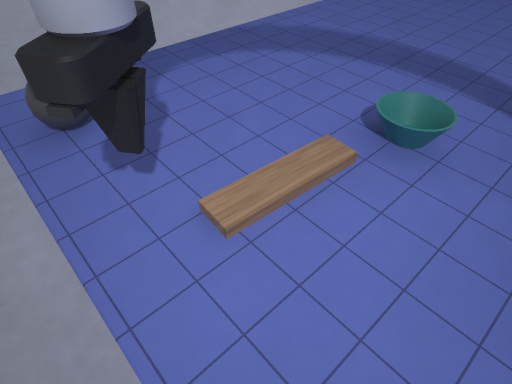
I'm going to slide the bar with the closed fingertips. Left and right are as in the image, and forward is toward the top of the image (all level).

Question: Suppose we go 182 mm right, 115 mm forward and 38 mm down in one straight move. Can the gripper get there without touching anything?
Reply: Yes
